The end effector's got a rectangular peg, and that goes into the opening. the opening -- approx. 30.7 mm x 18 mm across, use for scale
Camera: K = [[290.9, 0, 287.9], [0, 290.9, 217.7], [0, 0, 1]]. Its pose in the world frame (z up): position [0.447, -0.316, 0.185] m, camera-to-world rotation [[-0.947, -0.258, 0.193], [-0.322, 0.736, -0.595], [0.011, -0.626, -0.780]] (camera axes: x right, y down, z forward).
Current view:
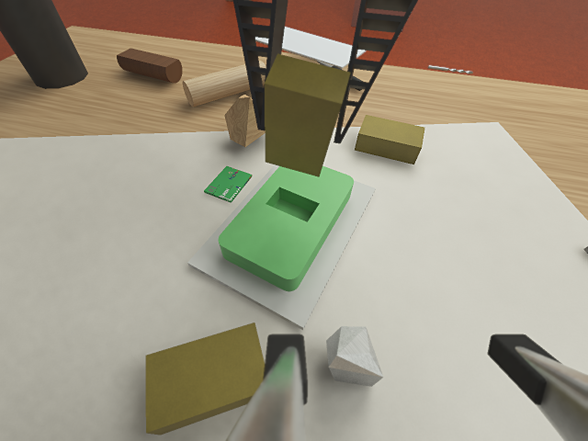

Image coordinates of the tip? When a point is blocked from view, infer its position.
(296, 156)
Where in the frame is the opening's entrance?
(292, 203)
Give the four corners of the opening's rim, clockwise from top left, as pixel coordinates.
(279, 186), (319, 203), (307, 222), (265, 203)
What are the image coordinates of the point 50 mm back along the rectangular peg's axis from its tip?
(308, 81)
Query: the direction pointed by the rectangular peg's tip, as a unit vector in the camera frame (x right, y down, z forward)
[-0.07, 0.40, 0.91]
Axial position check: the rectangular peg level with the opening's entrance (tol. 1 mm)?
no
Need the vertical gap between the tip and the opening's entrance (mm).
39 mm
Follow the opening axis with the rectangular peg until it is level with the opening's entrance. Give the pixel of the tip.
(294, 204)
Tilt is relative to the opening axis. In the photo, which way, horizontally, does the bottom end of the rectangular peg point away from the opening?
Left
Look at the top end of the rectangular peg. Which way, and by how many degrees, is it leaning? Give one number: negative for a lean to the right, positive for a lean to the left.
-4°
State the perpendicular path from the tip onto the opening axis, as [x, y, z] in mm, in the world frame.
[1.3, -0.2, 0.0]
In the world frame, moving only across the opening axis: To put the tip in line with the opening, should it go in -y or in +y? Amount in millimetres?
0 mm
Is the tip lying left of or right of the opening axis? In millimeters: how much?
right, 1 mm
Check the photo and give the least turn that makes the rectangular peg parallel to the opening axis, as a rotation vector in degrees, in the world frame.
[13, 8, 0]
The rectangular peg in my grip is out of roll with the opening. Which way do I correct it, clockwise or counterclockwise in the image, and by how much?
Clockwise, by 14°.
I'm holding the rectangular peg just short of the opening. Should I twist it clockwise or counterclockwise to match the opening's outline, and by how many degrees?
Clockwise, 14 degrees.
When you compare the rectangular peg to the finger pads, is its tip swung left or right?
left
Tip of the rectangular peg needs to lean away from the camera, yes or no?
No
